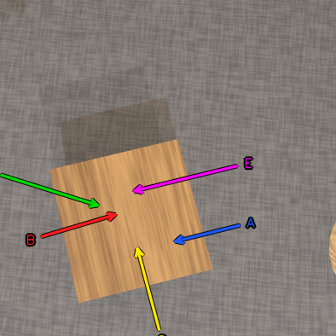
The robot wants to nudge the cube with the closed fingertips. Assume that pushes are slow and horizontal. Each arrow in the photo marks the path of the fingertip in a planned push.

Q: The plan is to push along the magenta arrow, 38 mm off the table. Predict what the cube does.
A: It slides, and turns counterclockwise by about 20° (seen from above).
